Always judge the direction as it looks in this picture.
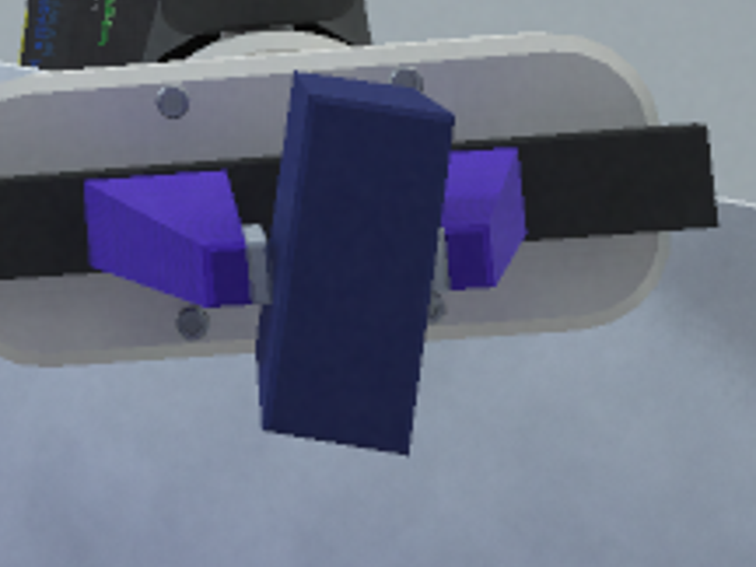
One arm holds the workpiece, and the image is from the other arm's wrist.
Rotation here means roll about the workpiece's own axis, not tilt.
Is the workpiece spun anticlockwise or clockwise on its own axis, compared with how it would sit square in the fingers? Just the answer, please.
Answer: clockwise
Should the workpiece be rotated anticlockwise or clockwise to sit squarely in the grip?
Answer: anticlockwise
